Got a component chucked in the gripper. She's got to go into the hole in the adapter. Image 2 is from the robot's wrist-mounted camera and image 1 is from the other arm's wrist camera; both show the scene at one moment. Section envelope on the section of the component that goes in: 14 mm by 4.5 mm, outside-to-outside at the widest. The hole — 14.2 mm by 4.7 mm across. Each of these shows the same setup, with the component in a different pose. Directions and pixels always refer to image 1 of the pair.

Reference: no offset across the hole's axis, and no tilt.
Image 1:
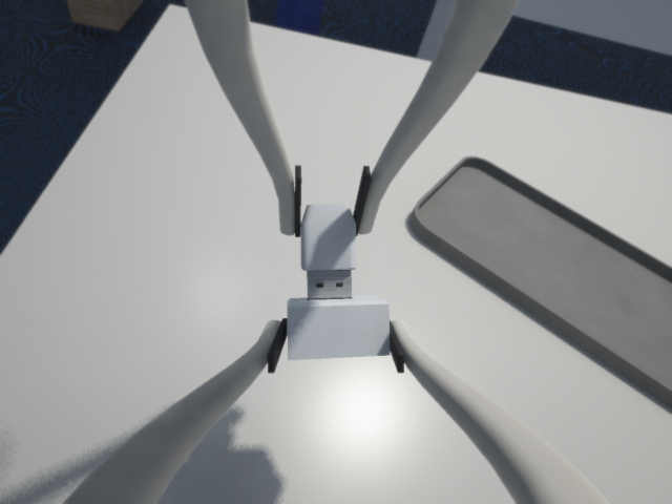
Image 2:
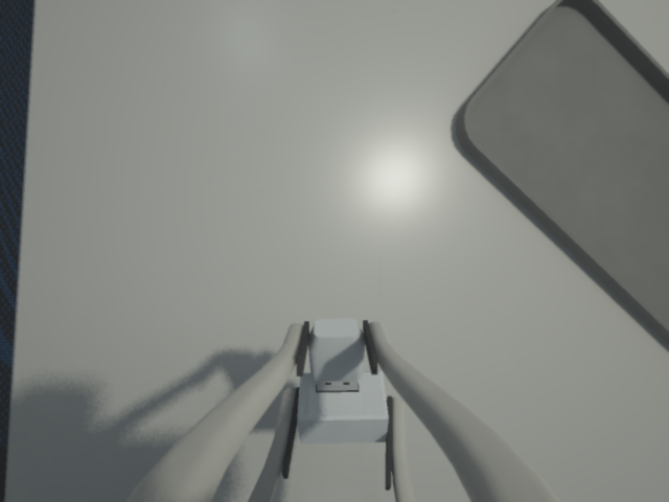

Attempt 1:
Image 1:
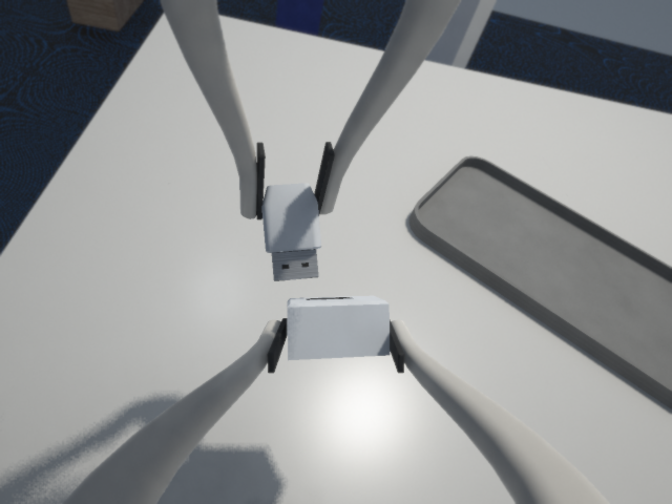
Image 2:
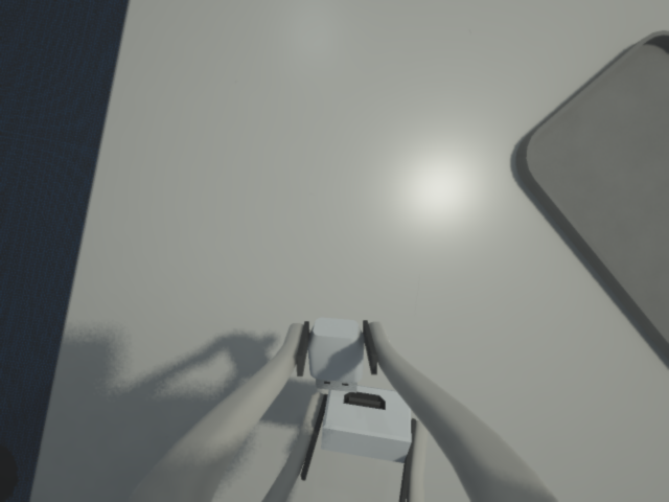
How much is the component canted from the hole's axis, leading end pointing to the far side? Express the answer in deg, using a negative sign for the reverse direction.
0
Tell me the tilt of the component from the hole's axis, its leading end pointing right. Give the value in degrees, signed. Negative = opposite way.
4
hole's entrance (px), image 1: [329, 298]

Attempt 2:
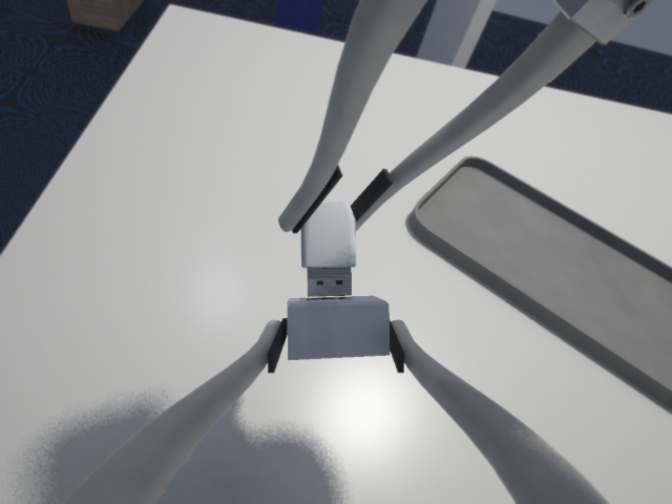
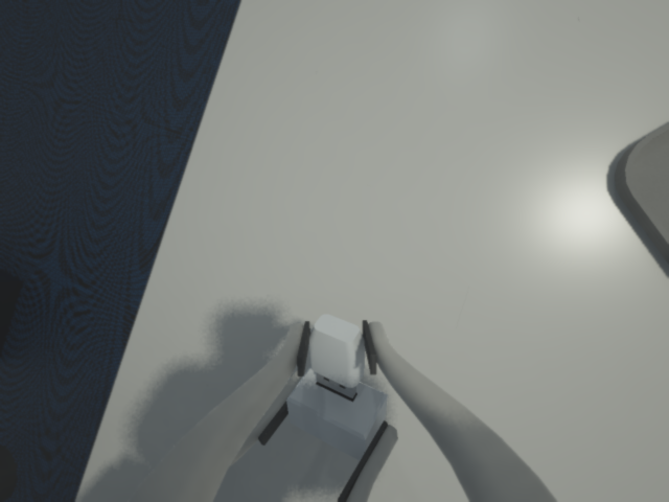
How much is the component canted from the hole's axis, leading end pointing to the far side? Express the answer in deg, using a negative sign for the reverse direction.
0
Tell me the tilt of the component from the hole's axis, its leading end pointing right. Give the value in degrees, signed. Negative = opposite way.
0
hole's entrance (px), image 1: [329, 298]

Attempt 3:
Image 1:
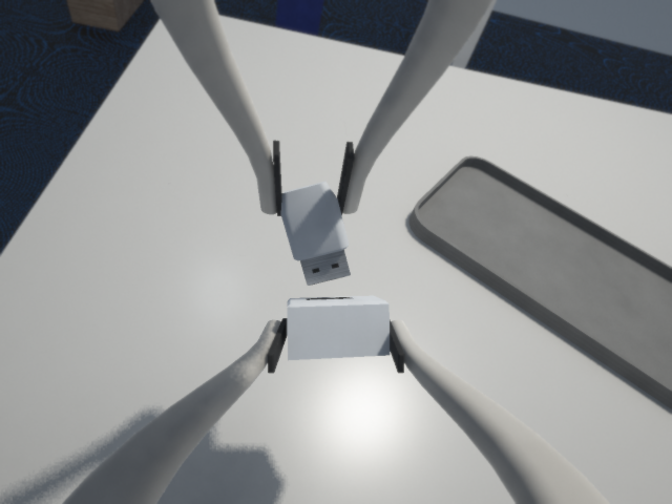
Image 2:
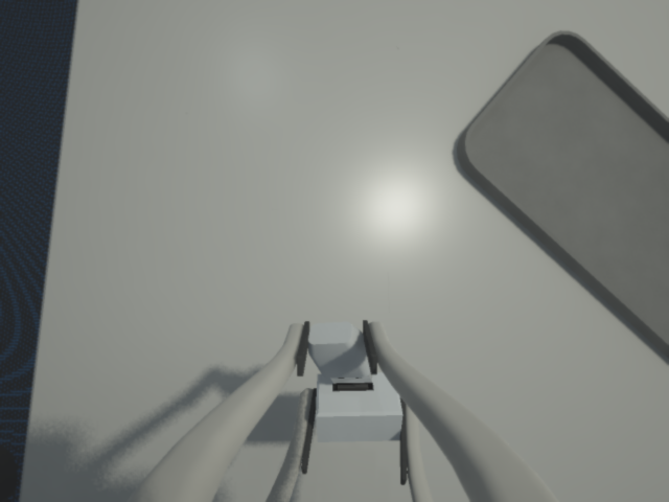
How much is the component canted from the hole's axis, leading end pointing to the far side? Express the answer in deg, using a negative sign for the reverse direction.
14
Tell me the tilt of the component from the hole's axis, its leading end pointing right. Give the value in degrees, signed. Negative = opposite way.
14
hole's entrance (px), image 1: [329, 298]
